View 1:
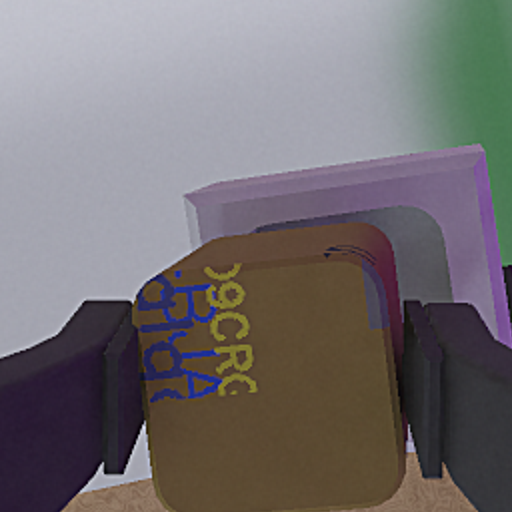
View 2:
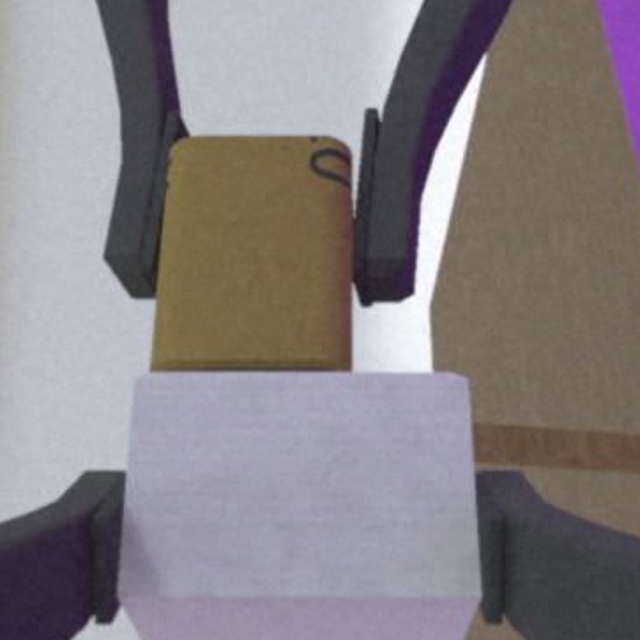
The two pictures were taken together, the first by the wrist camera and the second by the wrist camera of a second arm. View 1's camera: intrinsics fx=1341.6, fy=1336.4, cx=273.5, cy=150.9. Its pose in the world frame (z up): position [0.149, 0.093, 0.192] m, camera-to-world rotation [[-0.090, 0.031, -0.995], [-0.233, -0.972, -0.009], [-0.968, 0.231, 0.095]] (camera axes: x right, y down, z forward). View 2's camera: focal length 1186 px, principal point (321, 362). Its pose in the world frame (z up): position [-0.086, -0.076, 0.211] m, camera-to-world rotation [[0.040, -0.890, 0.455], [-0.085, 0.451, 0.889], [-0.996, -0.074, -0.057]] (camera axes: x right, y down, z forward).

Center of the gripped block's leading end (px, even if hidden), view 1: (300, 329)
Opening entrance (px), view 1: (349, 318)
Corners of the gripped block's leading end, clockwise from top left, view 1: (194, 245), (384, 223), (408, 415), (217, 433)
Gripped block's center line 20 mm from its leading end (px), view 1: (283, 360)
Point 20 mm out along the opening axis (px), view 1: (336, 347)
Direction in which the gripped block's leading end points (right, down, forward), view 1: [0.11, -0.04, 0.99]
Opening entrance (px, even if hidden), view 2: (300, 428)
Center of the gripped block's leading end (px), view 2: (255, 408)
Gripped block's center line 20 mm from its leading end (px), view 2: (261, 279)
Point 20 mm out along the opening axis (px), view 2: (301, 298)
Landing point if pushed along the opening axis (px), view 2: (254, 428)
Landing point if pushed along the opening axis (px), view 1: (302, 325)
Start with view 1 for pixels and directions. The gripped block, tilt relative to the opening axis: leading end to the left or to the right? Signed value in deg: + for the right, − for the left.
-1
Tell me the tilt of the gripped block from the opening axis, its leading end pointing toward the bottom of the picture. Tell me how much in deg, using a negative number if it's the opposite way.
0
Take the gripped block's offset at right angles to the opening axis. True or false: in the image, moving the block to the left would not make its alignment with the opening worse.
False
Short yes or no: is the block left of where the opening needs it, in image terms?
Yes
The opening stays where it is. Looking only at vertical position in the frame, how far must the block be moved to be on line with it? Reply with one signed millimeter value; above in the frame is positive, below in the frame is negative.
+1 mm
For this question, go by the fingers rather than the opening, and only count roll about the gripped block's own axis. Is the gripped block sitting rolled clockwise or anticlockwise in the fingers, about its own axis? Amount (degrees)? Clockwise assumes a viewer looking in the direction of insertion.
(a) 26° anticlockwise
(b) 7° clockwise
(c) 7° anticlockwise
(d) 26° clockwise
c
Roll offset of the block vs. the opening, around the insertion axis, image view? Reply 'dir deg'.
cw 2
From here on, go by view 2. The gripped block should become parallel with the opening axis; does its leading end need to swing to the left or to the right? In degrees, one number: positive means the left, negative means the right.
-1
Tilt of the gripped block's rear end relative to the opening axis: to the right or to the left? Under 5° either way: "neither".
neither
